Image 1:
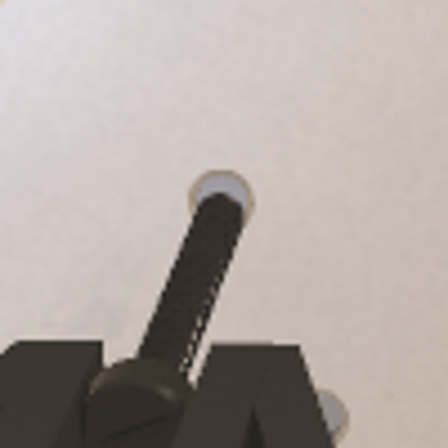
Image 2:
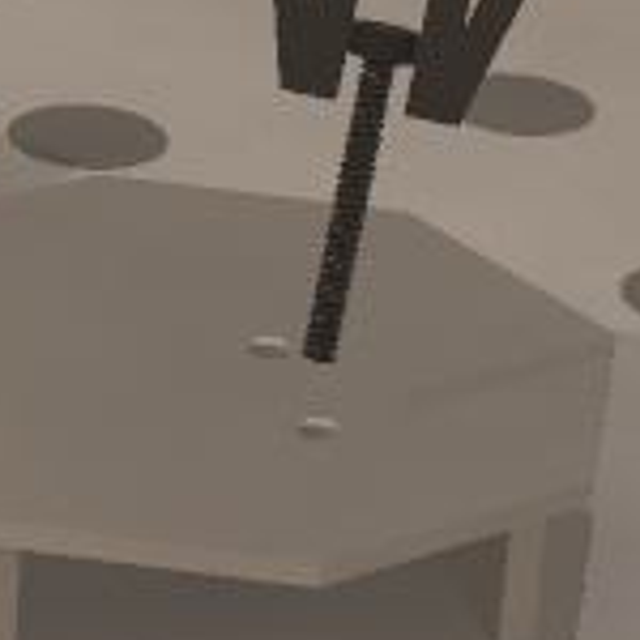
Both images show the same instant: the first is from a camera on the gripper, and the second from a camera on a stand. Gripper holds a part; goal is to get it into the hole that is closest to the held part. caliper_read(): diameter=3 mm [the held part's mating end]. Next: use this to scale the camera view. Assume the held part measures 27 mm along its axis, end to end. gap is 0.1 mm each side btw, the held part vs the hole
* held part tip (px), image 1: (221, 214)
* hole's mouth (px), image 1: (220, 202)
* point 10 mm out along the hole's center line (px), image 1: (208, 224)
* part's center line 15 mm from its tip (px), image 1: (178, 323)
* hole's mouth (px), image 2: (317, 428)
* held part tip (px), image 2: (318, 358)
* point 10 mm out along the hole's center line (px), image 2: (327, 317)
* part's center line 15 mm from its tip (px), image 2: (355, 177)
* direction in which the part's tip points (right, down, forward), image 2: [-0.20, 0.95, 0.24]
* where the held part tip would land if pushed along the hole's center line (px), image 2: (311, 428)
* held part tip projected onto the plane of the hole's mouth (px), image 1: (228, 201)

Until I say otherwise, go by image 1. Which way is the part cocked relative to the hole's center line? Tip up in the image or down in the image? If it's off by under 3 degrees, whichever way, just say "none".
up

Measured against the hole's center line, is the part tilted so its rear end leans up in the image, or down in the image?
down

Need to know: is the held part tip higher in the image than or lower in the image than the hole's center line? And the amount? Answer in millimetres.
0.1 mm higher

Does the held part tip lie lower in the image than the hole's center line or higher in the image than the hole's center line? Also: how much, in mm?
0.1 mm higher
